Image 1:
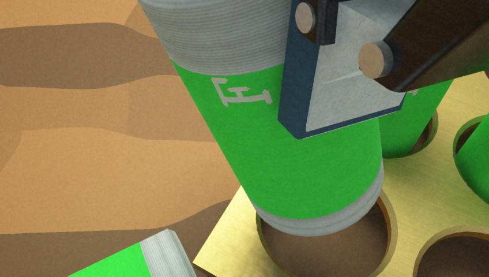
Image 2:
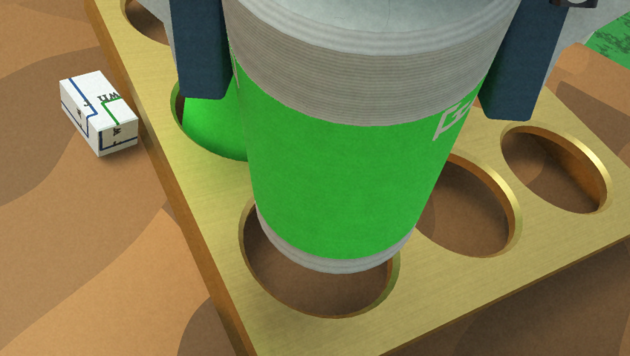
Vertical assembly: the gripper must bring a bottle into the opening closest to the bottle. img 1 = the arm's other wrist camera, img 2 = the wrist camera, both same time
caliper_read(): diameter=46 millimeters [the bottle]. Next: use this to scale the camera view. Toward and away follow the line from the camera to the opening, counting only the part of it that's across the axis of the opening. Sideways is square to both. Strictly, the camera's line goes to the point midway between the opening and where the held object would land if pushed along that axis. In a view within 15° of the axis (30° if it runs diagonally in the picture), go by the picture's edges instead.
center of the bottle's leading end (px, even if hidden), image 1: (313, 177)
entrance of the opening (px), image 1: (325, 217)
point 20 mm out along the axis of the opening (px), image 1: (334, 194)
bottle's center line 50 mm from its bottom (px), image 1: (278, 68)
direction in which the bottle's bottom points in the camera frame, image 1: [0.31, 0.63, 0.71]
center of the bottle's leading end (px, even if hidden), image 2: (336, 198)
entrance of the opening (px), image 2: (321, 239)
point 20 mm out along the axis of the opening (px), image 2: (340, 204)
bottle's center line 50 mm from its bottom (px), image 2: (352, 86)
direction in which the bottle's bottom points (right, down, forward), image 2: [-0.02, 0.49, 0.87]
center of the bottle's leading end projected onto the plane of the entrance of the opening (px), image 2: (306, 256)
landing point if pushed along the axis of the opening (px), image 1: (302, 216)

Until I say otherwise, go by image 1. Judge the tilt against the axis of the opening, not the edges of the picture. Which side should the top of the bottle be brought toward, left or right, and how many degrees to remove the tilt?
Right, 19°

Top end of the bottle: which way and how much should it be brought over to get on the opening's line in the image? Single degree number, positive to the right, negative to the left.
19°

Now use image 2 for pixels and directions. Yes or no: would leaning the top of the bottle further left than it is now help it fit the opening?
no

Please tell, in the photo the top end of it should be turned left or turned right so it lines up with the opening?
right
